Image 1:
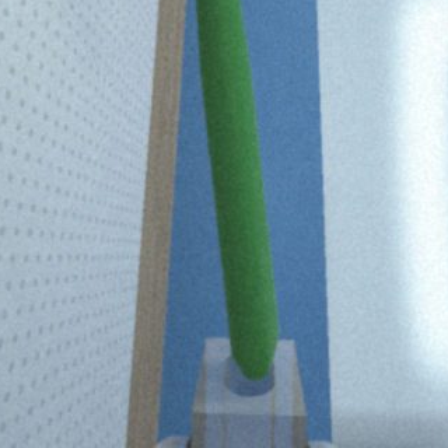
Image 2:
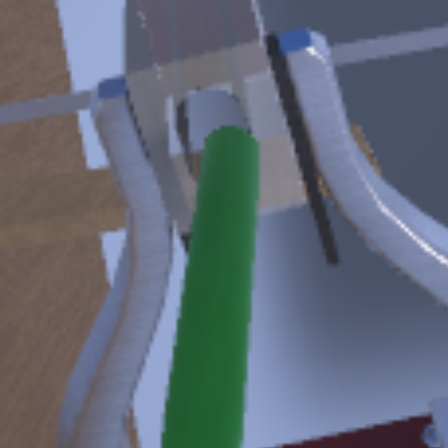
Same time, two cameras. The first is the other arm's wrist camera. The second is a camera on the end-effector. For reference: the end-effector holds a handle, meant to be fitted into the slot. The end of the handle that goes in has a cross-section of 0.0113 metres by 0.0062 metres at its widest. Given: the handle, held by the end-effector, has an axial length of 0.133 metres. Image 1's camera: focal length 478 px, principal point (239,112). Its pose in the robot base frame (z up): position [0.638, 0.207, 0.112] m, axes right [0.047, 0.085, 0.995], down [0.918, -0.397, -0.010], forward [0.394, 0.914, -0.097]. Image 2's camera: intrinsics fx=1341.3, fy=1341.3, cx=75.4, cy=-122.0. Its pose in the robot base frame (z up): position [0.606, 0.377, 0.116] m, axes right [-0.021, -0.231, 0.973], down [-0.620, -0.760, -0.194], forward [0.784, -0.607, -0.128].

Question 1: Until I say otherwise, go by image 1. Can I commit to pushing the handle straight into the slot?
No. Swing the handle's rear end 7° right, pivoting on its leading end. Roll it 16° counterclockwise, as seen from its rear end. Shift the handle 1 mm left and 1 mm farther from the camera. Then guide it straight in.
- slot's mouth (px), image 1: (249,371)
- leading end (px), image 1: (258,367)
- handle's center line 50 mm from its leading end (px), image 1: (223,48)
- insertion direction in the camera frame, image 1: [-0.01, 1.00, 0.02]
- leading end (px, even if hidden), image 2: (232,154)
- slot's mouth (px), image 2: (216,140)
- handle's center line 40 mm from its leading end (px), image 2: (207,393)
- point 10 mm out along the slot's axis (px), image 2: (221,184)
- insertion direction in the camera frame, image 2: [0.04, -0.28, 0.96]
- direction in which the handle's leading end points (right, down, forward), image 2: [0.16, -0.31, 0.94]
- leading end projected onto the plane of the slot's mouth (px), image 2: (231,148)
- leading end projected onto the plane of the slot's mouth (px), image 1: (258,376)

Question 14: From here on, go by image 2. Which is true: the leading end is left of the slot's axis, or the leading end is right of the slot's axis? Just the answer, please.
right

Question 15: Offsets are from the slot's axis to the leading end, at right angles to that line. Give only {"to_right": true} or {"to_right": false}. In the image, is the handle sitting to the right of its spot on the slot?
{"to_right": true}
